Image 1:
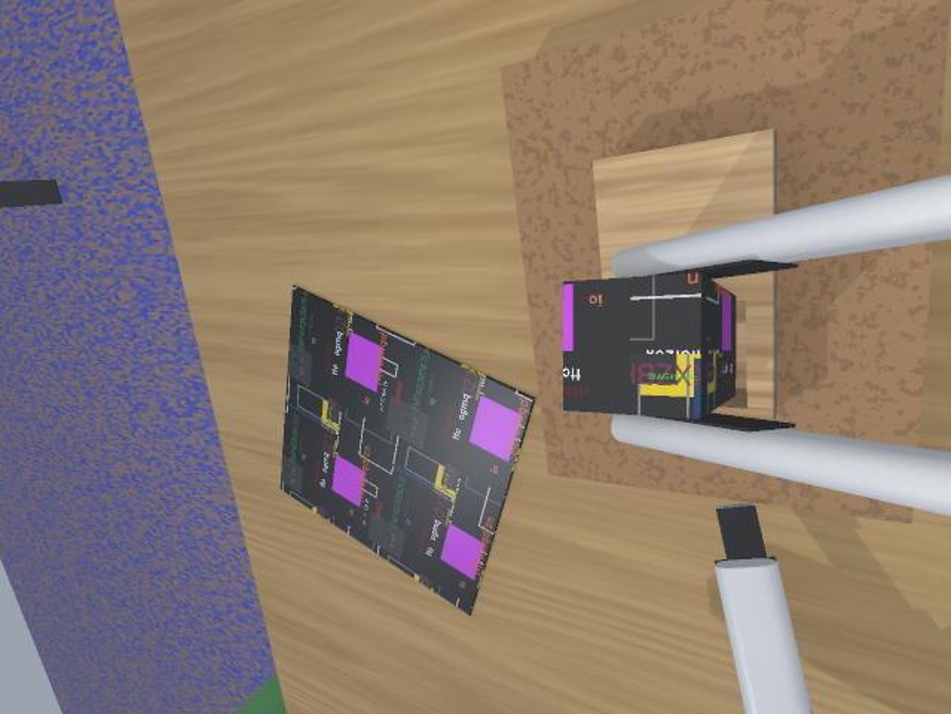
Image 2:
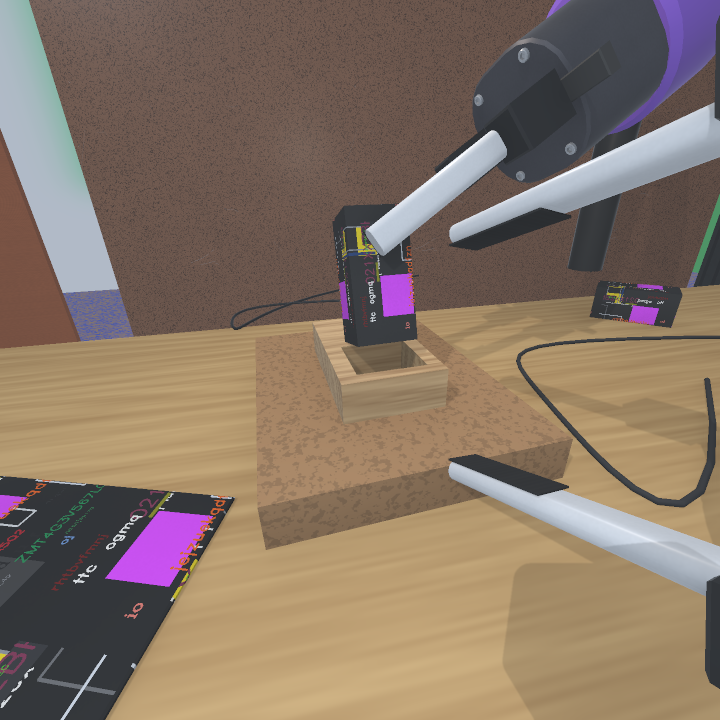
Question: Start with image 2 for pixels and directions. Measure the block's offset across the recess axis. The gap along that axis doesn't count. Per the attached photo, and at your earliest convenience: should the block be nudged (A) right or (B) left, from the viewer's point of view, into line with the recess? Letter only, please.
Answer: A
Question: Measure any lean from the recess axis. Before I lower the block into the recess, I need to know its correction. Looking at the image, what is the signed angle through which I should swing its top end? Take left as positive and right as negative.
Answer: -5°
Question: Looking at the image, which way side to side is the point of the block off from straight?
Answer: Right
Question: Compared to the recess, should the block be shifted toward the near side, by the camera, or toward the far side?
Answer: Toward the near side, 4 mm.
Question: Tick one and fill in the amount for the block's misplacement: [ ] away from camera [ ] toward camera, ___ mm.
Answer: Away from camera, 4 mm
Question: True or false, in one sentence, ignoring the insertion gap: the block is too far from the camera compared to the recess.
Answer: True, it is too far from the camera.
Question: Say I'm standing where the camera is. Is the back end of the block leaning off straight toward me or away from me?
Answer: Away
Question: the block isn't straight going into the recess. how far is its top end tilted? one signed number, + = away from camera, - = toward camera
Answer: +16°
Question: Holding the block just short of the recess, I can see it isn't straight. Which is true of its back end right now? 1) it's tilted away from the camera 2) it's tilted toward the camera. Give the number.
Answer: 1
